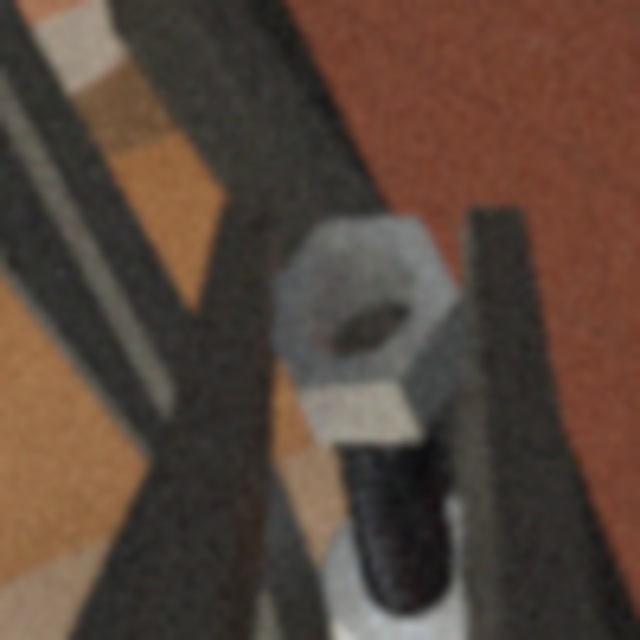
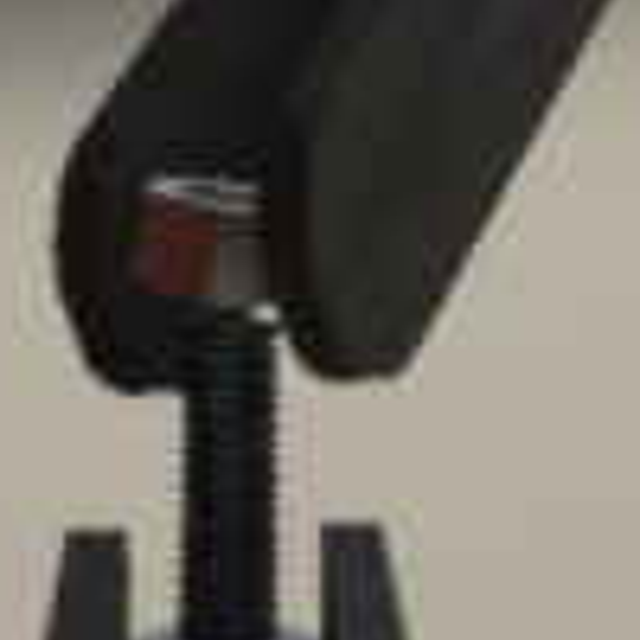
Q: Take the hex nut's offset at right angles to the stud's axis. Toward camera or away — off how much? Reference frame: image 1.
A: 1.4 mm away from the camera.
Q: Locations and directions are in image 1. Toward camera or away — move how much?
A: 1.4 mm toward the camera.
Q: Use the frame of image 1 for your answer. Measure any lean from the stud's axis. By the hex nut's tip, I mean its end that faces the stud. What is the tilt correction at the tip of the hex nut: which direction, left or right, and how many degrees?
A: Left, 9°
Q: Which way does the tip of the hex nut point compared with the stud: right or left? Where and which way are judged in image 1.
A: Right
